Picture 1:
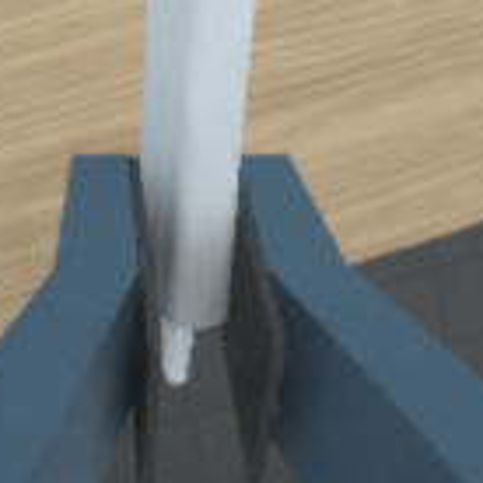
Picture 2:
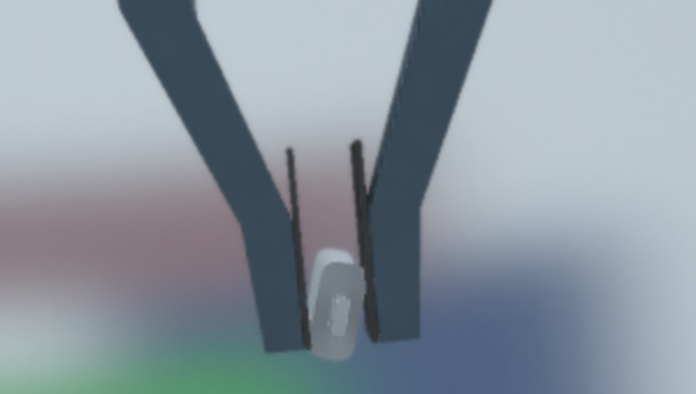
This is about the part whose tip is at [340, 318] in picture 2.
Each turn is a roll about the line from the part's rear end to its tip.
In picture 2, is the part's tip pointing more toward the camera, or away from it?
Toward
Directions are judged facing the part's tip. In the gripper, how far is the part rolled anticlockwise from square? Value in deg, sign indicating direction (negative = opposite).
-16
